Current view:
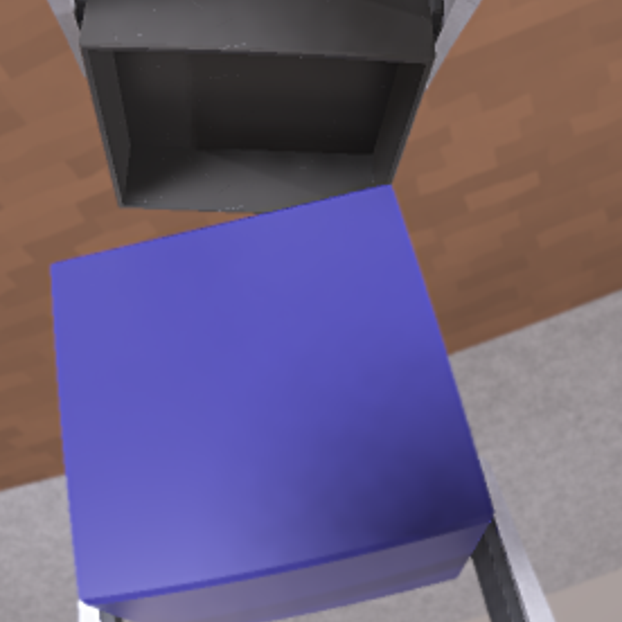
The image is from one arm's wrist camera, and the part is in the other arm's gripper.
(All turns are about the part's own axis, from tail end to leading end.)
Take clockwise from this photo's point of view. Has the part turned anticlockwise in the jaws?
yes
